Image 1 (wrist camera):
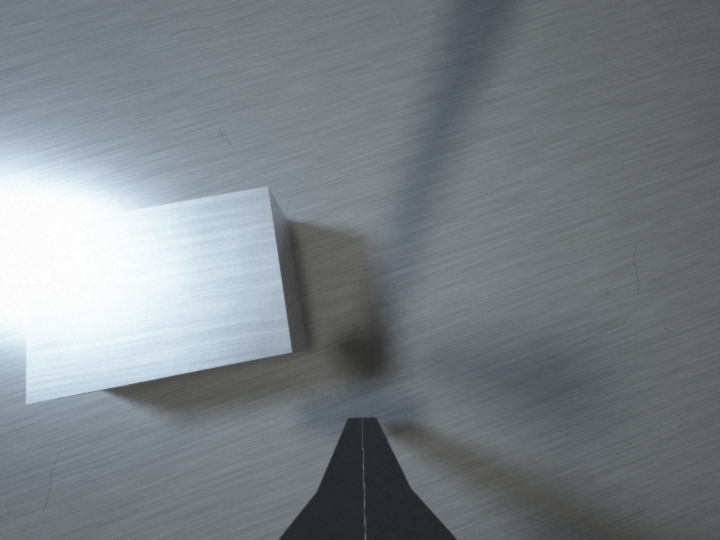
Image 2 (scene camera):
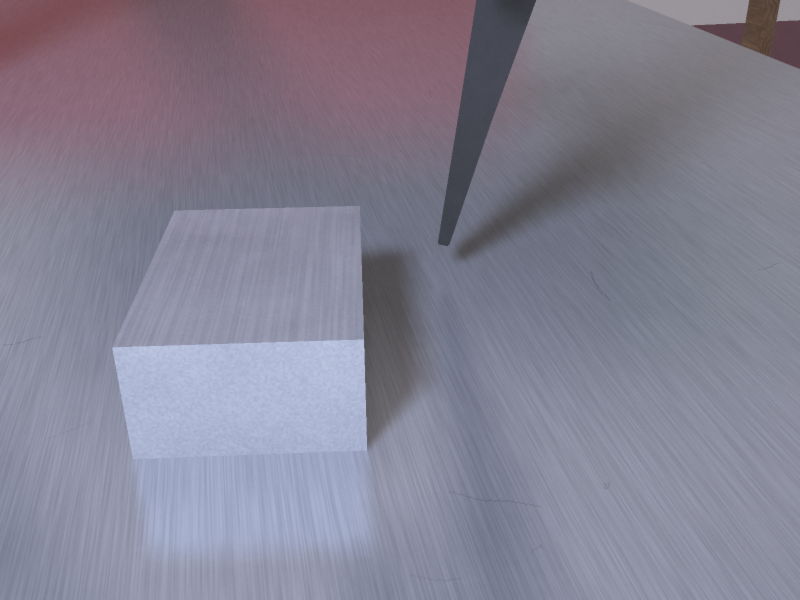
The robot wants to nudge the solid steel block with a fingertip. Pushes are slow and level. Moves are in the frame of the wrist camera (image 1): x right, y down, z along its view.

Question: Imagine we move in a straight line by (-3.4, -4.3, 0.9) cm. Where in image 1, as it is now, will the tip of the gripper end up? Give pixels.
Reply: (280, 309)

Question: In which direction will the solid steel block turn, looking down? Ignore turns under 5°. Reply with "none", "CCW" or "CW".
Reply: CCW

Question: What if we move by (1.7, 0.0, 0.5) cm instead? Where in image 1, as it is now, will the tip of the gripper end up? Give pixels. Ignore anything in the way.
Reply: (404, 416)
